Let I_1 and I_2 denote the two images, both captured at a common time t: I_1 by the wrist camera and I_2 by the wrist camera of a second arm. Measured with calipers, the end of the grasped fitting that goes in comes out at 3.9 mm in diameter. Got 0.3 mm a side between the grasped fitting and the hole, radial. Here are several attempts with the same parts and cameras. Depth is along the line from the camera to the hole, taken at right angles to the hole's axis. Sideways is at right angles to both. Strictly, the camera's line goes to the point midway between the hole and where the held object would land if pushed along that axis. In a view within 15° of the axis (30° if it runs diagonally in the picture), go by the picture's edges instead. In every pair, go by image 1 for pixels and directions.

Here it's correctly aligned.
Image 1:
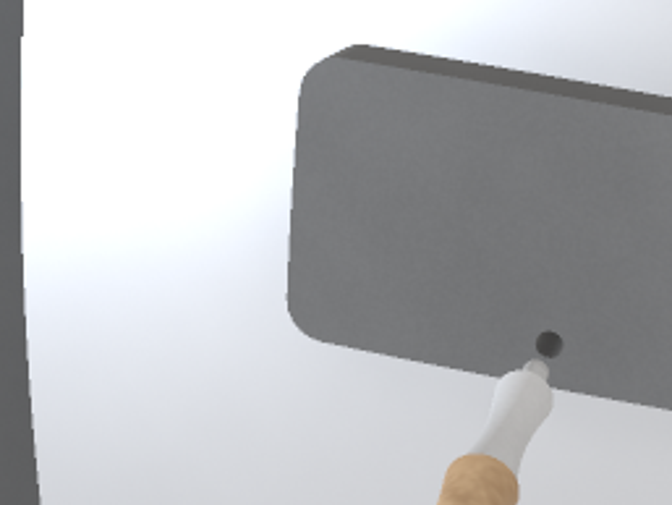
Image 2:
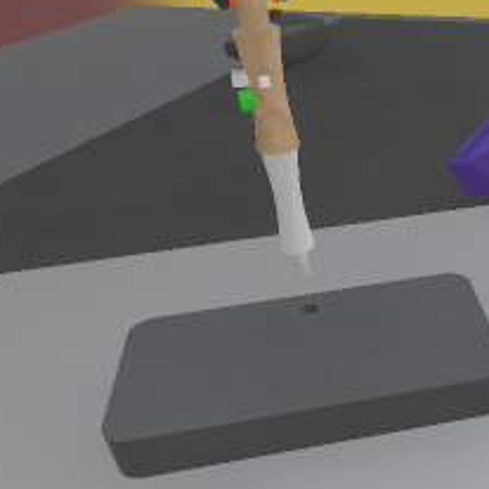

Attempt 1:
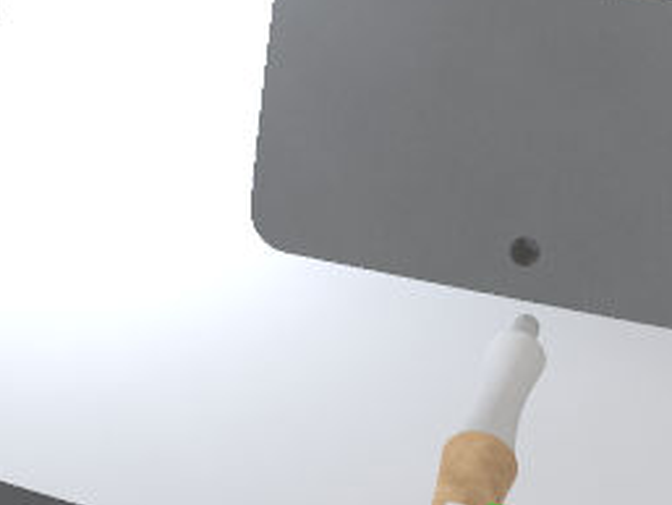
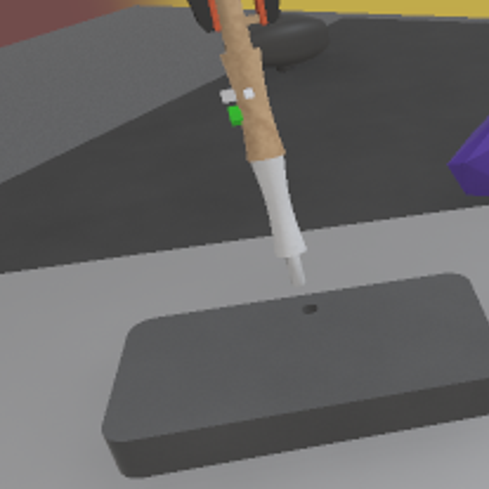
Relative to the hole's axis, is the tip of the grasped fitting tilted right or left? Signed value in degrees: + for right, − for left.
-1.2
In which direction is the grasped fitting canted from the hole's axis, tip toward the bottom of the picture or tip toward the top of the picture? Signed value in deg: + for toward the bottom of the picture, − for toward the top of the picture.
-12.4
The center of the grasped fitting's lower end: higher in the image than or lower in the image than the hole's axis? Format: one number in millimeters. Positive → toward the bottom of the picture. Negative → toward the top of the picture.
10.4
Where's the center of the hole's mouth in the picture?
(524, 251)
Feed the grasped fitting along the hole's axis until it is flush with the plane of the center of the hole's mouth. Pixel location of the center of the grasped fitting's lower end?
(529, 321)

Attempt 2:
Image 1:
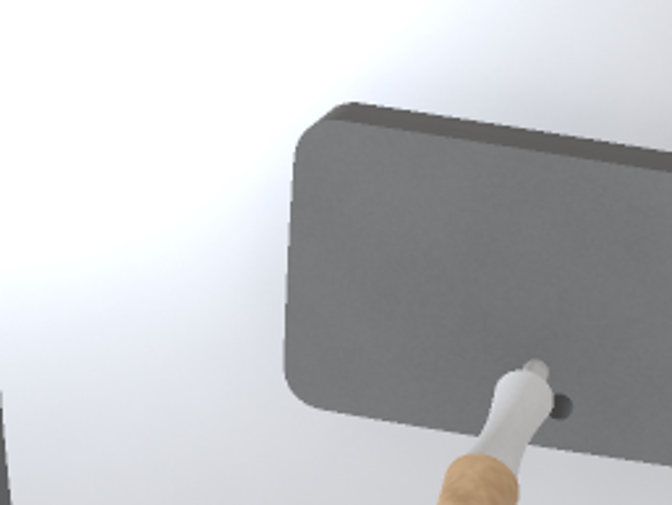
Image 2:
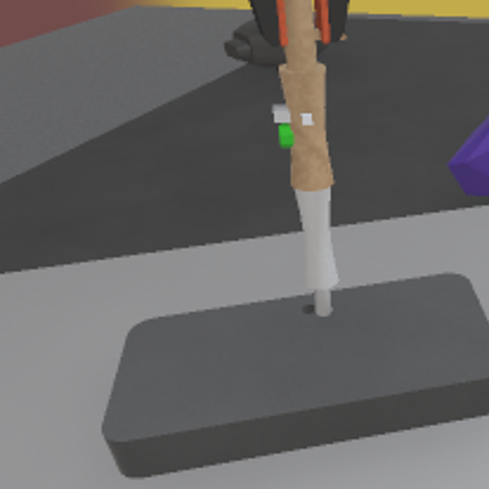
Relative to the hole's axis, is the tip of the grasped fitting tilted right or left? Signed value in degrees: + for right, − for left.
4.0
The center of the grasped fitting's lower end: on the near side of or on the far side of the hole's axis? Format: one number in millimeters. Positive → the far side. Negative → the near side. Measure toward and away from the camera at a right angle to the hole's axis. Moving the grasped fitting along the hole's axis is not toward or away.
-6.2
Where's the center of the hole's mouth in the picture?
(558, 406)
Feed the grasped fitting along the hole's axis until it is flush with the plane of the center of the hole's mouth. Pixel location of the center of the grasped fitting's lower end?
(539, 362)

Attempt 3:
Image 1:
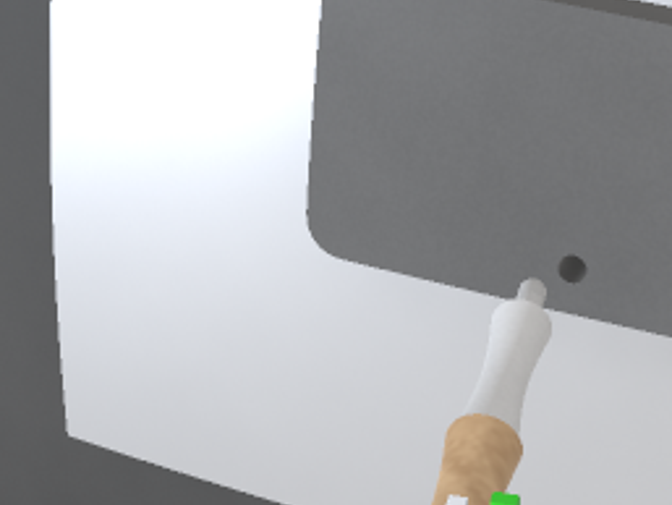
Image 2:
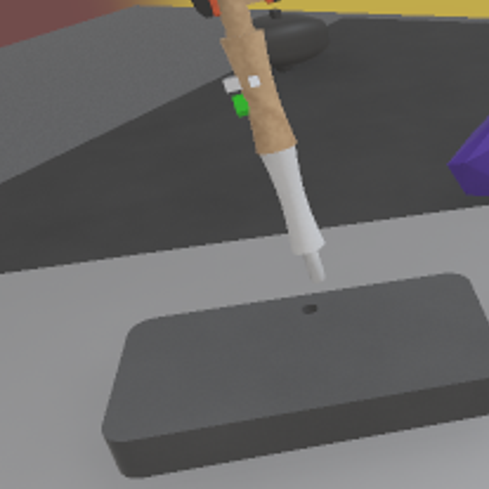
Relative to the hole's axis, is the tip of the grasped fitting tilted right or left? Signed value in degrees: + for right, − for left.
-5.2
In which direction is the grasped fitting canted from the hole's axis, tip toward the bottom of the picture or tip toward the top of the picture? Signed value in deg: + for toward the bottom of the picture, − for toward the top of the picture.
-9.3
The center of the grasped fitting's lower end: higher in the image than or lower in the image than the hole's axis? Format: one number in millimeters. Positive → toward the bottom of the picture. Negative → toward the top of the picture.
-0.2
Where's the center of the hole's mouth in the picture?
(572, 269)
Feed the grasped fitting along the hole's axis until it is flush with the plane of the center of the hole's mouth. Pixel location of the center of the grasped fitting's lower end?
(548, 267)
